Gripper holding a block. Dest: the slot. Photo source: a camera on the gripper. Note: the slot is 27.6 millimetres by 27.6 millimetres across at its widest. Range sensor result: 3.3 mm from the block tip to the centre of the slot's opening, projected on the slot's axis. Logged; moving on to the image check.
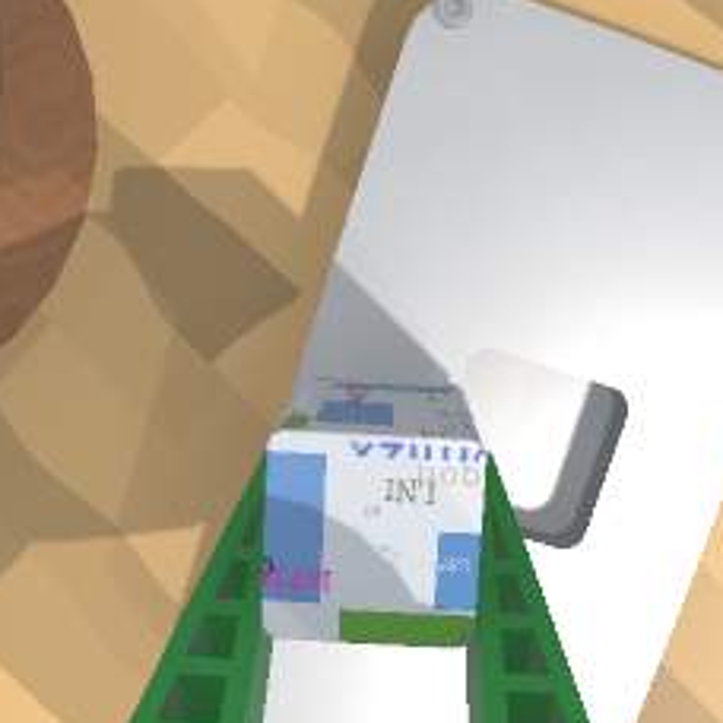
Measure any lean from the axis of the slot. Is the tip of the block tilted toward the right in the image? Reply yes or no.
yes
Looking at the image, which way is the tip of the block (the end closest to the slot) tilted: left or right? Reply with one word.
right
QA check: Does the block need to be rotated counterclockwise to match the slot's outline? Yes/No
No
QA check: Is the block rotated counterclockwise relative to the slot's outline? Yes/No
Yes
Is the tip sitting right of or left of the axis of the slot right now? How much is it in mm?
Left, 23.1 mm
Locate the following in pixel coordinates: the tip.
[382, 457]
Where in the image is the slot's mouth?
[527, 450]
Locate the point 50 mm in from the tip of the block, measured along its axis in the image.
[372, 535]
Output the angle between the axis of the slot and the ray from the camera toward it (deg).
14°
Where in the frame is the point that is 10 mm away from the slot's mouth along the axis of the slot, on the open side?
[537, 463]
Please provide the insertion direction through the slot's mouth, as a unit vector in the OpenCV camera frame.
[-0.04, -0.12, 0.99]
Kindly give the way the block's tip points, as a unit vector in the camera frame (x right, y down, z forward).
[0.02, -0.10, 0.99]
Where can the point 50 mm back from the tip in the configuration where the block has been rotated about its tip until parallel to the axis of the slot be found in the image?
[399, 542]
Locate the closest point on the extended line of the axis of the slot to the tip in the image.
[530, 454]
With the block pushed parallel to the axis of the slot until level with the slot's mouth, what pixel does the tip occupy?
[381, 453]
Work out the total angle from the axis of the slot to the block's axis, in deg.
4°
